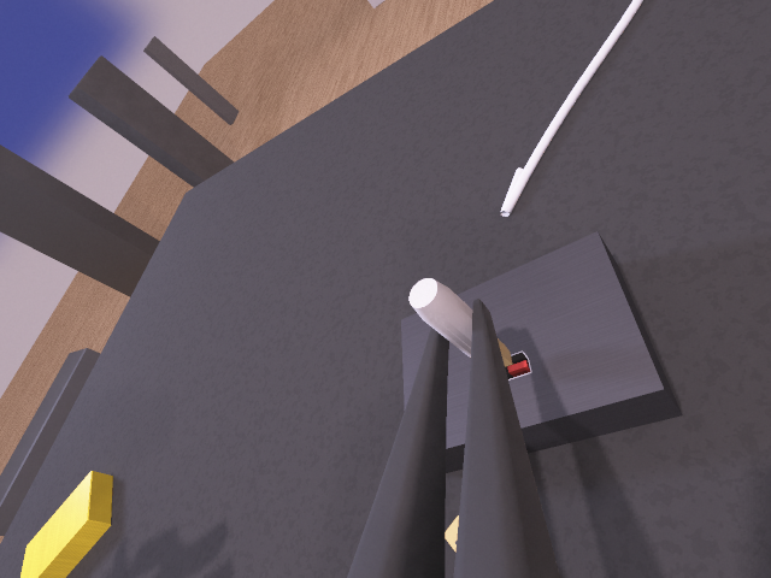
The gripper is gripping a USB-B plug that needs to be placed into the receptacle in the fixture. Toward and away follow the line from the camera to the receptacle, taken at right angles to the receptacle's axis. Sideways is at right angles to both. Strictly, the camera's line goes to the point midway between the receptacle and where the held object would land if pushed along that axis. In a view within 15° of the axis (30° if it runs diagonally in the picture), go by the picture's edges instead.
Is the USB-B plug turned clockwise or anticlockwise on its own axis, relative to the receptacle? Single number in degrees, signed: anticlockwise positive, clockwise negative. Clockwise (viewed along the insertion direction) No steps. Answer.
0
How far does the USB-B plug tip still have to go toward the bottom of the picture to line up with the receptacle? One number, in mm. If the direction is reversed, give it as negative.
-1.8
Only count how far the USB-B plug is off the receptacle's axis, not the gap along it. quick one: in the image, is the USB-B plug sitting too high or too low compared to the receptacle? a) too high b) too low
b
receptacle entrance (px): (516, 365)
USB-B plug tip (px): (498, 358)
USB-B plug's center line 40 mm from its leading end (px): (427, 296)
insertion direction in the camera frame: [0.62, 0.49, 0.62]
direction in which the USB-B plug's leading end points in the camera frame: [0.61, 0.49, 0.62]
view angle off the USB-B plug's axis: 36°
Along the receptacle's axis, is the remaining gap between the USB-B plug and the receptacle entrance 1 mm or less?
no
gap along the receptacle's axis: 7.3 mm
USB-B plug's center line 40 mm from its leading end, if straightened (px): (426, 296)
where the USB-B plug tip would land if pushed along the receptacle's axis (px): (509, 367)
